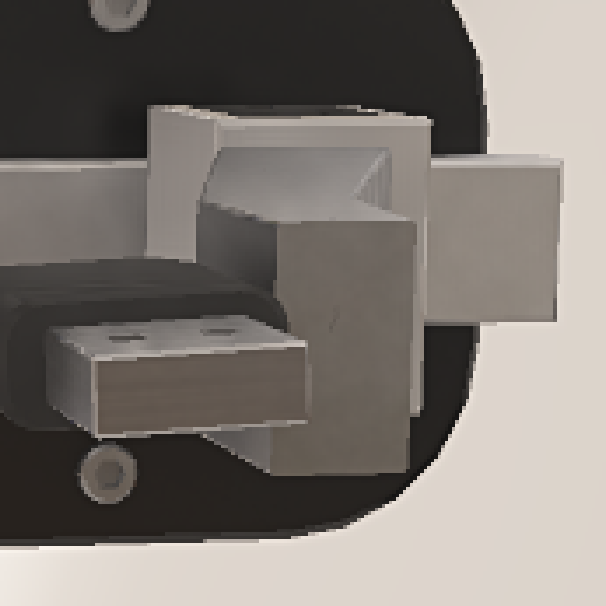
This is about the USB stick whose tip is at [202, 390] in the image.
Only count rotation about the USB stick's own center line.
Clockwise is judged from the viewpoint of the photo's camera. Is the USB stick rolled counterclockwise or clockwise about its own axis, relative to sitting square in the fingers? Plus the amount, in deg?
Counterclockwise, 3°

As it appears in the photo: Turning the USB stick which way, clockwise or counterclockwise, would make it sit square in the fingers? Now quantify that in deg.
Clockwise, 3°
